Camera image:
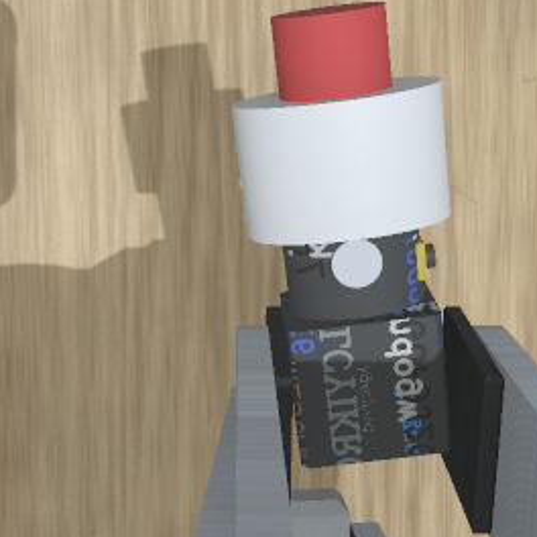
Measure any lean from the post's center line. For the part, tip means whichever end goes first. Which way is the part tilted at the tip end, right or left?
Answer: Right

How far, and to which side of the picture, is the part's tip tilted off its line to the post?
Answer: 8° to the right

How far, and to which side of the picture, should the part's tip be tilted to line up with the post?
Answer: 8° to the left

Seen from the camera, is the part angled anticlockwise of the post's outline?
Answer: No

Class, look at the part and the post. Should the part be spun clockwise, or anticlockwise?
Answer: anticlockwise

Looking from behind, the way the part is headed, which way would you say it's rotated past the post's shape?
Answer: Clockwise.

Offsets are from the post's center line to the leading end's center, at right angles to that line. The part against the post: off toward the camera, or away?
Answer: away

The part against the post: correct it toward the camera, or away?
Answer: toward the camera

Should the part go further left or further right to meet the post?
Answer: left

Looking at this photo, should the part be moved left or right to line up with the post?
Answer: It should be moved left.
